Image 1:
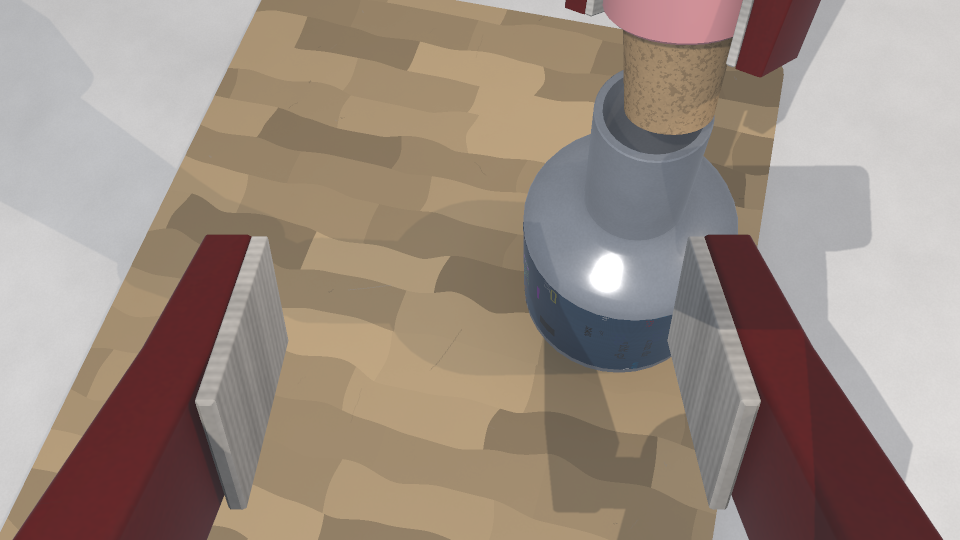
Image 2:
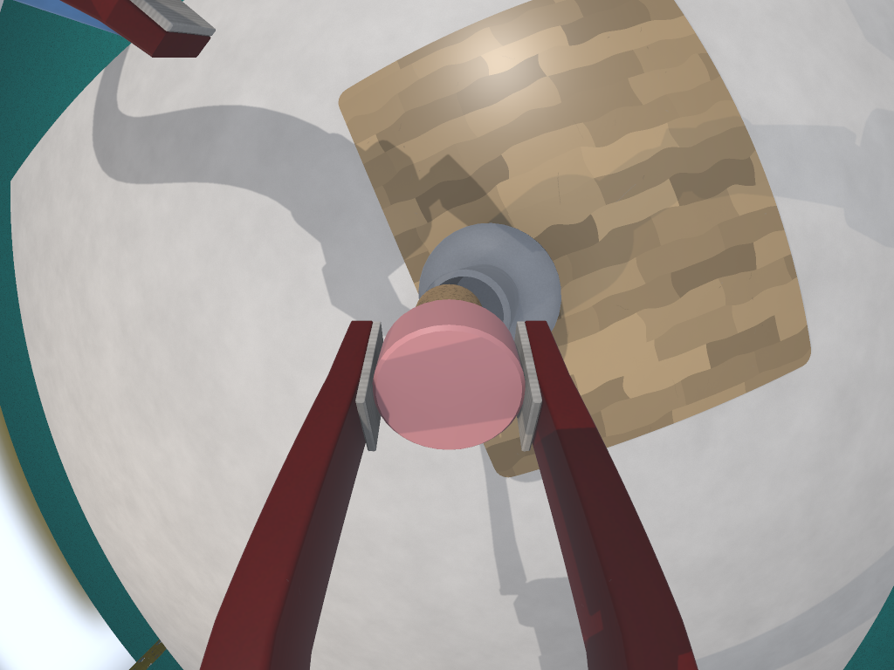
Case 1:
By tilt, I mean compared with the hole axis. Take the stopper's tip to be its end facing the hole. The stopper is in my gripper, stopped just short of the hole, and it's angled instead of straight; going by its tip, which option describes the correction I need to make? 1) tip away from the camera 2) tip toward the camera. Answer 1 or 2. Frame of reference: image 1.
1

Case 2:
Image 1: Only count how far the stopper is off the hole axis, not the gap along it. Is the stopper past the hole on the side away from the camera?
No

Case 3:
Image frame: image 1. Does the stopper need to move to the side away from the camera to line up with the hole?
Yes

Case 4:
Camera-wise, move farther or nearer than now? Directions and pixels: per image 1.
Farther

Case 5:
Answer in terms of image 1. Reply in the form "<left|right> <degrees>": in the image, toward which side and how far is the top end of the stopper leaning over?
left 5.8

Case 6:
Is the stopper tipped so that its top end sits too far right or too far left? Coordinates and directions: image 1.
left

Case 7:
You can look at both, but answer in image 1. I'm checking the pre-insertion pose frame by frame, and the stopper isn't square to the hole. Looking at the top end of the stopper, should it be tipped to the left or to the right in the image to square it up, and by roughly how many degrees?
To the right, about 5.8°

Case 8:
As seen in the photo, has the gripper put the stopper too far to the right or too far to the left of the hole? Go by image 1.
It has put it too far to the right.
